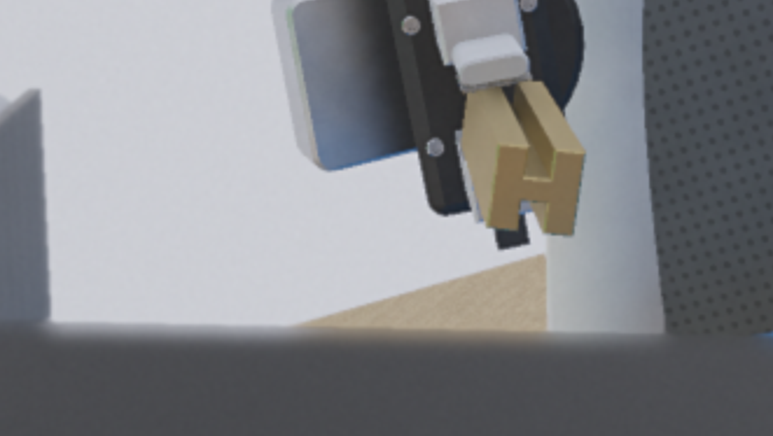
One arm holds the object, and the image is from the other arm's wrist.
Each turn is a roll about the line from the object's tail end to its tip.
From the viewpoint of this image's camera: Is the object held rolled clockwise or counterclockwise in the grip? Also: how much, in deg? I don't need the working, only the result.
Clockwise, 18°
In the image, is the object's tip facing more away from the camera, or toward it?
Toward
